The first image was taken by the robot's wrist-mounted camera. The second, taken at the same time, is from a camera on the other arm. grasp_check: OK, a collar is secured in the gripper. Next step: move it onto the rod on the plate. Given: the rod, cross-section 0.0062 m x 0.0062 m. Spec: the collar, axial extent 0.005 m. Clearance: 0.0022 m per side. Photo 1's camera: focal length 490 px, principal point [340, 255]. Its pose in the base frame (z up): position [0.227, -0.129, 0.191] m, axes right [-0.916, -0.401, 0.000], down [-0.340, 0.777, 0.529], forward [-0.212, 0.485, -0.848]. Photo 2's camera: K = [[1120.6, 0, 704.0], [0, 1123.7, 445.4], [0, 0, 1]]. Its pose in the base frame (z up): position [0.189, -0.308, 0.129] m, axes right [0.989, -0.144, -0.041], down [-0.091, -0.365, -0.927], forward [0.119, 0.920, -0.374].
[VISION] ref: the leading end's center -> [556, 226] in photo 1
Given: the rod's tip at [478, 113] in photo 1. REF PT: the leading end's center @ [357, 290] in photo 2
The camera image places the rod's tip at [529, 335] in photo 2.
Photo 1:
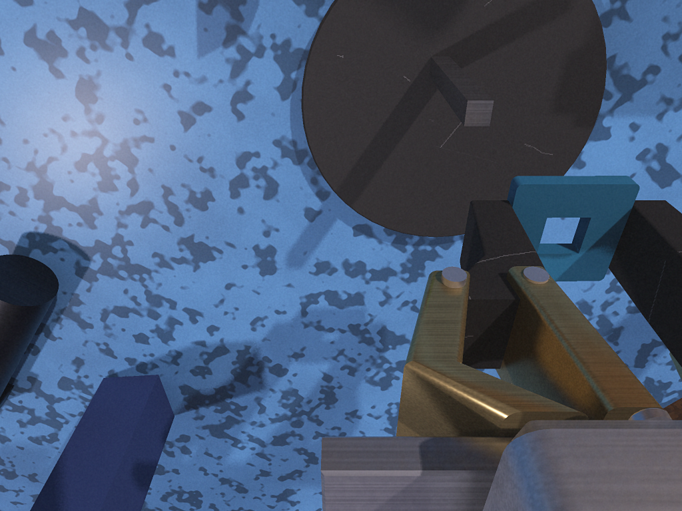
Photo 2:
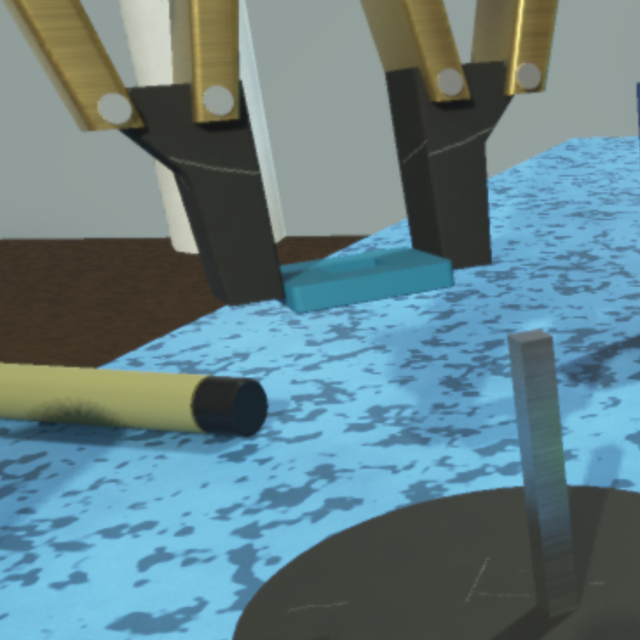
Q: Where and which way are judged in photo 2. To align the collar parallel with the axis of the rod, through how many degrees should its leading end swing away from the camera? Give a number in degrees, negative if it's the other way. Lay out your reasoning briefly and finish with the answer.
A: If it were straight, the collar would be seen about 77° from end-on
It's seen about 81° from end-on
Its back end leans 81 - 77 = 4° away from the camera, so its leading end points towards the camera
=> +4

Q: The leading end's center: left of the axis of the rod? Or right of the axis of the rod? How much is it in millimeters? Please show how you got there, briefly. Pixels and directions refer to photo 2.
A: Leading end at [357, 290], rod at [529, 335]
Gap along the axis ≈ 6.9 mm
Pushed straight on, it lands at [363, 325]
Its miss has a component of 163.5 px left
Scale that way ≈ 5.57 px/mm
Offset = 163.5 / 5.57 = 29.4 mm
=> Left, 29.4 mm

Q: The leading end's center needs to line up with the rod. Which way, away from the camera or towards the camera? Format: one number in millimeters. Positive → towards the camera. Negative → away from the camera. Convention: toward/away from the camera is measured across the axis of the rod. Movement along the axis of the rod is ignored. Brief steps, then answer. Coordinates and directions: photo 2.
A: Photo 2: leading end at [357, 290], rod at [529, 335]
Photo 1: leading end at [556, 226], rod at [478, 113]
Let g be the gap along the axis, d the offset away from photo 2's camera, and s the offset to the right in photo 2
s ≈ -29.4 mm
In photo 2 it looks 11.1 mm out along the axis: 0.96 g + 0.27 d + 0.02 s = 11.1
In photo 1 it looks -3.1 mm across the axis (right is positive): -0.89 d - 0.46 s = -3.1
Solving: g = 6.9 mm, d = 18.7 mm
=> +18.7

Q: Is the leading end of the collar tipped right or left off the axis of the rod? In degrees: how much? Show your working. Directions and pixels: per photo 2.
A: Leading end at [357, 290]
10 mm back along its center line: [348, 236]
If it were straight, that would be at [349, 236]
The difference has a component of 1.4 px left
At about 5.68 px/mm, that's 1.4 / 5.68 = 0.2 mm
Its back end leans asin(0.2 / 10) = 1° that way, so its leading end points right
=> Right, 1°

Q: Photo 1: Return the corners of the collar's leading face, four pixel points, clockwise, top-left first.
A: [511, 175], [631, 175], [595, 270], [490, 270]

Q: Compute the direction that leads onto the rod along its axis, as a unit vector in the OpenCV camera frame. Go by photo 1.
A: [0.00, -0.53, 0.85]

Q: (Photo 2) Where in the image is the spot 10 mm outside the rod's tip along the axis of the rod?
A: [524, 280]

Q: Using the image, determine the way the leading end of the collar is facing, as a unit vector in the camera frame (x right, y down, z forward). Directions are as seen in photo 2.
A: [0.08, 0.94, 0.33]

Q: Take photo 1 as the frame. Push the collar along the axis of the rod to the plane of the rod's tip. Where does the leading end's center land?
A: [546, 213]

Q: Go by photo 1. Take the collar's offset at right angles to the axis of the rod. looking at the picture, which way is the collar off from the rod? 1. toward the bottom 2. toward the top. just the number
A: 1

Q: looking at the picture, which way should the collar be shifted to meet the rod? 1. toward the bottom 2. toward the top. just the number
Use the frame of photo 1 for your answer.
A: 2
